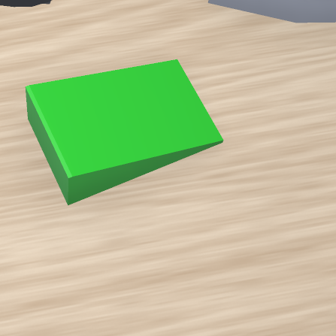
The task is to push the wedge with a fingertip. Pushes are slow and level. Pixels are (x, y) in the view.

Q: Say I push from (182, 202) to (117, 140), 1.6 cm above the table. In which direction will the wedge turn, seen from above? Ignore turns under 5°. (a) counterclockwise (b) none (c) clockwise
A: b
